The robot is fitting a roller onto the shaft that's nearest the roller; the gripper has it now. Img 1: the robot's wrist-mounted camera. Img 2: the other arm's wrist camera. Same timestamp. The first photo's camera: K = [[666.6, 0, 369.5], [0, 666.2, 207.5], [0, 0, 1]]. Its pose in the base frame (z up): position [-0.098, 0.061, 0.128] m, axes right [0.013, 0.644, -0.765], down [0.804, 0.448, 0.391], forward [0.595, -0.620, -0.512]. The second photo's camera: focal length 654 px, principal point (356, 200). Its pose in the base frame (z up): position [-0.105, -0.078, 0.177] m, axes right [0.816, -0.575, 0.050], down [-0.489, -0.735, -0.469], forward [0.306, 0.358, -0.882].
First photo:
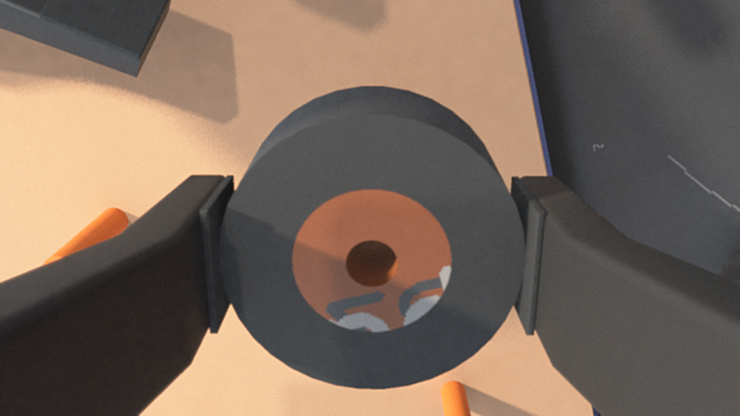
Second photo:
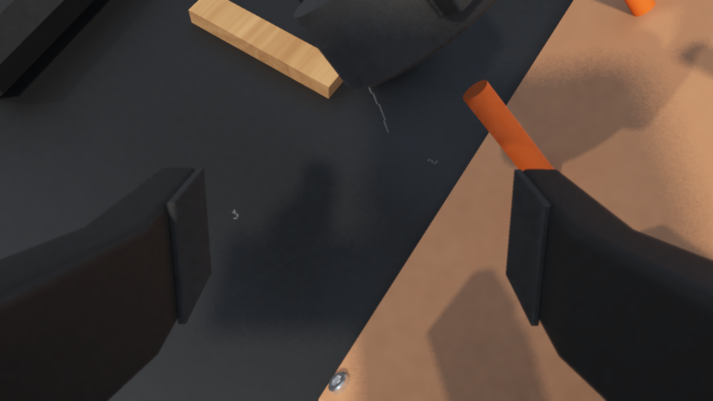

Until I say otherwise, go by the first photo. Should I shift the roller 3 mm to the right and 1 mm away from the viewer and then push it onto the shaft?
Not yet. Swing the roller's back end 3.4° toward the viewer, pivoting on its leading end. Then make that move, and push it straight on.
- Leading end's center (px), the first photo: (372, 212)
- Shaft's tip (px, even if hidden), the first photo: (390, 185)
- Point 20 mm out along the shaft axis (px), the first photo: (393, 219)
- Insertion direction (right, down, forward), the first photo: [0.00, -0.32, 0.95]
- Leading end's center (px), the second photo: (427, 25)
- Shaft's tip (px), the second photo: (475, 90)
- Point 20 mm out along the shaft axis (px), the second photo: (423, 23)
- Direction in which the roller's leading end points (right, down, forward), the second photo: [0.59, 0.71, 0.37]
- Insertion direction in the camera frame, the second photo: [0.64, 0.67, 0.38]
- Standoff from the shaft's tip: 20 mm
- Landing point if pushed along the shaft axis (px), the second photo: (480, 93)
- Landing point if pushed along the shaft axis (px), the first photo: (373, 179)
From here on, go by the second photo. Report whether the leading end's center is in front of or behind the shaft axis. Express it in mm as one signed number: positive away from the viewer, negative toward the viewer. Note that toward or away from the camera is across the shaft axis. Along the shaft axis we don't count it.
-4
